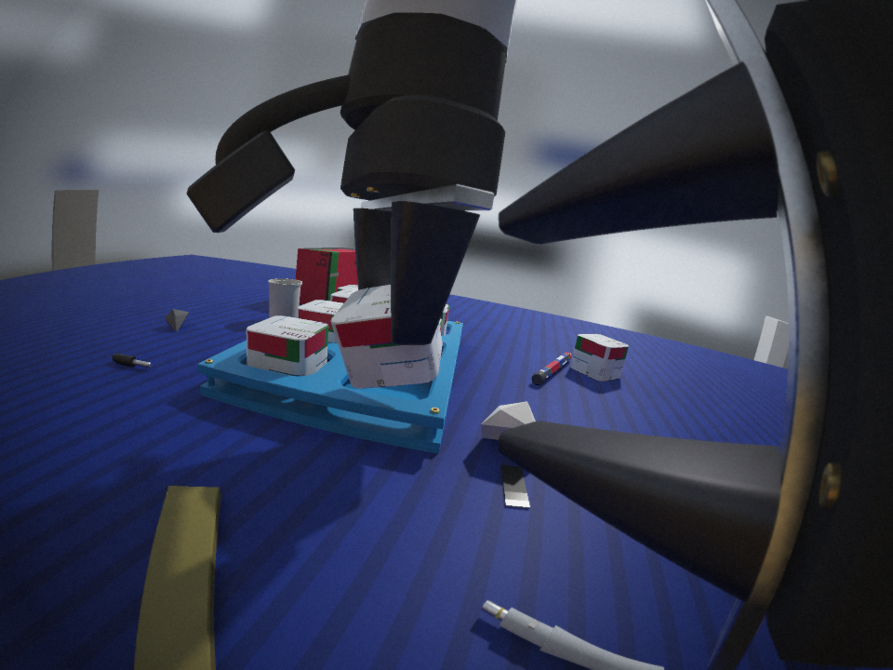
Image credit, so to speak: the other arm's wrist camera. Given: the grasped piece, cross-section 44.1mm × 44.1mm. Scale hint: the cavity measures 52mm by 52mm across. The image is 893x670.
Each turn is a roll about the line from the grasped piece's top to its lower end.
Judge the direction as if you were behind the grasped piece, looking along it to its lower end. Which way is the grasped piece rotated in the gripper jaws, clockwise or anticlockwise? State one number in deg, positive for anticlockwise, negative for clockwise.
-30
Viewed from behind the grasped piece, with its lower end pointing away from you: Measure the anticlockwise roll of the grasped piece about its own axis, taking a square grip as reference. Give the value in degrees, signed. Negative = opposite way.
-30
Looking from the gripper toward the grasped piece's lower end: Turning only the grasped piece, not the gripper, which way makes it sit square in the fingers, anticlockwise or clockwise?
anticlockwise
